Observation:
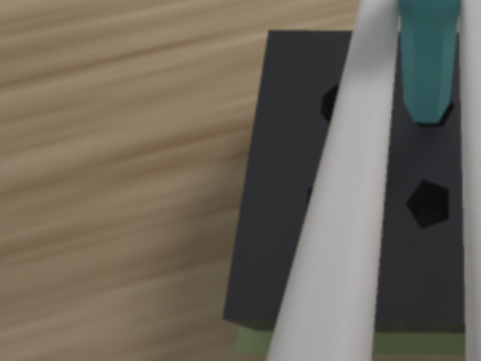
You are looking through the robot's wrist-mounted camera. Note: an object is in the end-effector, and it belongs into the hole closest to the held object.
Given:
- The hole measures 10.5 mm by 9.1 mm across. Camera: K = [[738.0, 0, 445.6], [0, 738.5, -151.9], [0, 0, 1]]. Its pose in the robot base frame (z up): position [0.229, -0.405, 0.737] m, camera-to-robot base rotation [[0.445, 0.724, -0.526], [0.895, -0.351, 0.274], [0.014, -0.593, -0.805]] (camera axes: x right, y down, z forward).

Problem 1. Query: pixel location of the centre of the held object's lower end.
(426, 102)

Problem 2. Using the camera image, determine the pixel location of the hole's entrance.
(431, 106)

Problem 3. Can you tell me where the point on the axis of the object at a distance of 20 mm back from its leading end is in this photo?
(427, 66)

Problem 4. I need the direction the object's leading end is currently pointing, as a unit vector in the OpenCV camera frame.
[-0.03, 0.61, 0.80]

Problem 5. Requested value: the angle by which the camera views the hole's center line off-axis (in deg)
17

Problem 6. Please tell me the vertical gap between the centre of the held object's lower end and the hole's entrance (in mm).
11

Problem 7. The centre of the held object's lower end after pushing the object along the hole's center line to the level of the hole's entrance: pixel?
(426, 118)

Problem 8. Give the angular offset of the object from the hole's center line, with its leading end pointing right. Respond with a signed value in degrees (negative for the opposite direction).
-1

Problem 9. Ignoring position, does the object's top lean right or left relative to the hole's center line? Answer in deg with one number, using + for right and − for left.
+1

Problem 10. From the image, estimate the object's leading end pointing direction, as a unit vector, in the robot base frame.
[0.01, -0.02, -1.00]

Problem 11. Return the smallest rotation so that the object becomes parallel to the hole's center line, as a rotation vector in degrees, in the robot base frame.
[1, 0, 0]

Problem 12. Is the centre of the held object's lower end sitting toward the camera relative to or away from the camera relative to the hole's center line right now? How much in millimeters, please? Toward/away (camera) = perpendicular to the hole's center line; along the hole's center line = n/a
3 mm toward

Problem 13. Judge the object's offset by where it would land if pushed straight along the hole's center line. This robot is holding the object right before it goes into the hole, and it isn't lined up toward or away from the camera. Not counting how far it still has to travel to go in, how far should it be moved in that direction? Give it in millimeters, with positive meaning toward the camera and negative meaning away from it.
-3 mm

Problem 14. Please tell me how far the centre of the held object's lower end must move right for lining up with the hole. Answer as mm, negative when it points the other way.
+1

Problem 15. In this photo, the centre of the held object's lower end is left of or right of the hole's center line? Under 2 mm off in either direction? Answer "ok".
ok

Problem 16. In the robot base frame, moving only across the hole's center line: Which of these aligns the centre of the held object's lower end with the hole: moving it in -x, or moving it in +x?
-x

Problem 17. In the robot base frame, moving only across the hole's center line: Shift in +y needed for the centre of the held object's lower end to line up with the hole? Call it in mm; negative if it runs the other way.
+2
